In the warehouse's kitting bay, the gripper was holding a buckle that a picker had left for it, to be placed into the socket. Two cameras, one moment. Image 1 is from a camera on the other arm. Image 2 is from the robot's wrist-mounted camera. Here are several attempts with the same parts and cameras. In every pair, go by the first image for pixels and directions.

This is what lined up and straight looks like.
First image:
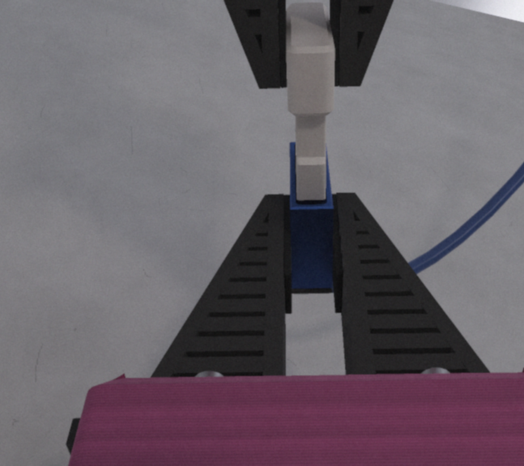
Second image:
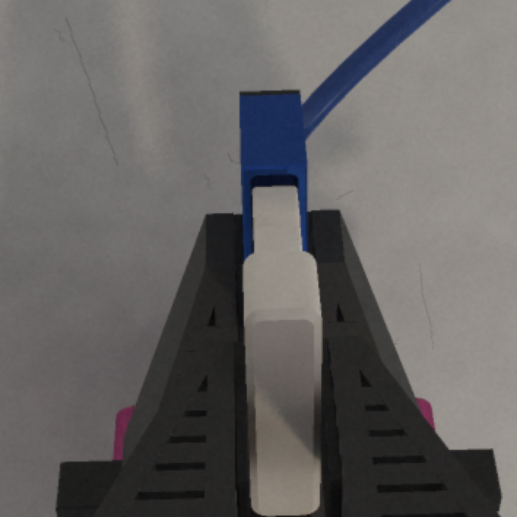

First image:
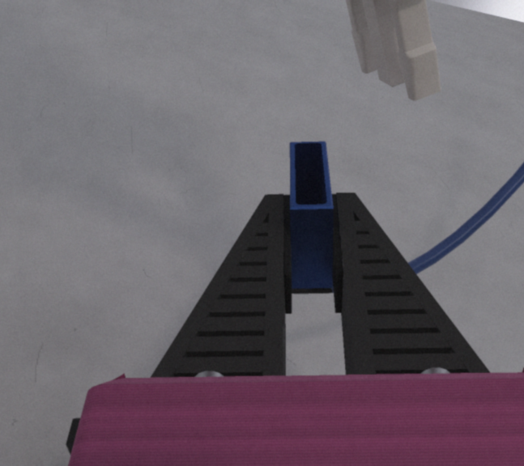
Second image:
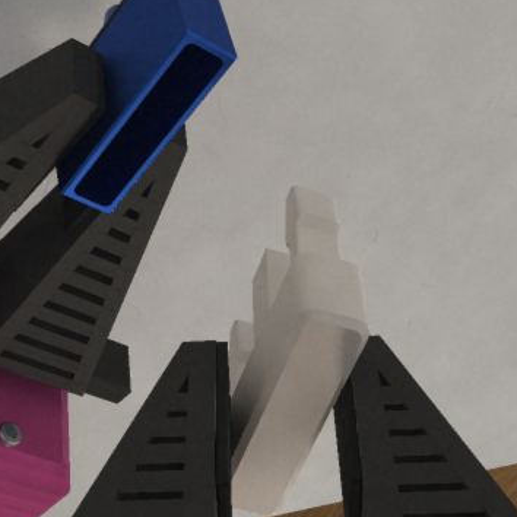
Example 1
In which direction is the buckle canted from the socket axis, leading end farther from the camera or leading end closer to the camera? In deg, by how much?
0 degrees
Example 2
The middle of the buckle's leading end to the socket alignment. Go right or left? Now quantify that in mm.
Left, 19.7 mm
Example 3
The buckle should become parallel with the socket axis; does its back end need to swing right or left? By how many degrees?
Right, 14 degrees
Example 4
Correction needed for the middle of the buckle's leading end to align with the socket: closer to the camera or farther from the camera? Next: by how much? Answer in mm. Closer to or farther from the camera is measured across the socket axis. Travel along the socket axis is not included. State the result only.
Closer, 2.7 mm
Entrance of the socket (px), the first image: (309, 171)
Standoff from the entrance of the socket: 21.8 mm

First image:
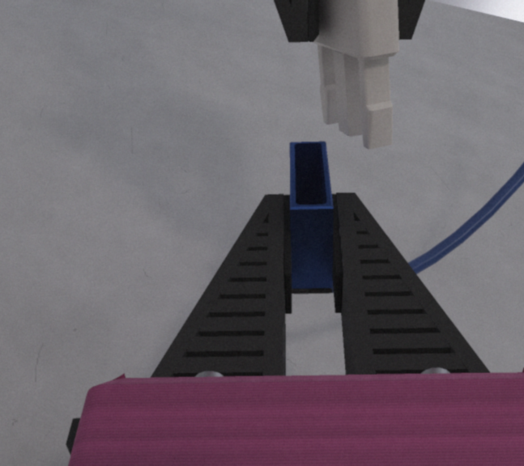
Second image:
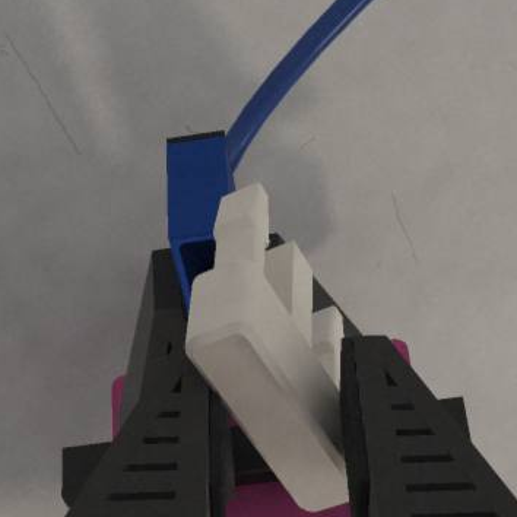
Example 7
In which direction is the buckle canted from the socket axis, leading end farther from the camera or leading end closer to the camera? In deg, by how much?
Closer, 7 degrees
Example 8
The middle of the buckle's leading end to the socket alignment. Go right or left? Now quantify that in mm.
Left, 11.1 mm
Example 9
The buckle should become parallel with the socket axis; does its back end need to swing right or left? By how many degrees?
Right, 5 degrees
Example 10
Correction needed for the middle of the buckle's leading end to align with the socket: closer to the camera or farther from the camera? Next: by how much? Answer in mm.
Closer, 13.8 mm
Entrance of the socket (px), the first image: (309, 171)
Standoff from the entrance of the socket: 3.9 mm
